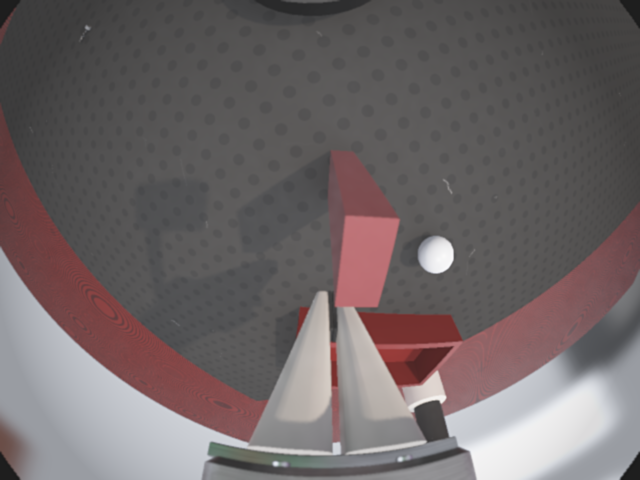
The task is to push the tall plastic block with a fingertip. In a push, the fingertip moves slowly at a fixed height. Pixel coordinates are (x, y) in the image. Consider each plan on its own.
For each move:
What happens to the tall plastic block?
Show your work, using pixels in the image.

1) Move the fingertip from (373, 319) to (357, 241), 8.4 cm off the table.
Center of mass: (347, 203)
The push is 8.4 cm up, and the edge of the base is 1.9 cm past the center of mass.
Tipping takes table friction over about 0.2, and most tables have more.
Answer: It starts to tip over.

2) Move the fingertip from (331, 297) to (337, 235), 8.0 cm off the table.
Center of mass: (347, 203)
The push is 8.0 cm up, and the edge of the base is 1.9 cm past the center of mass.
Tipping takes table friction over about 0.2, and most tables have more.
Answer: It starts to tip over.
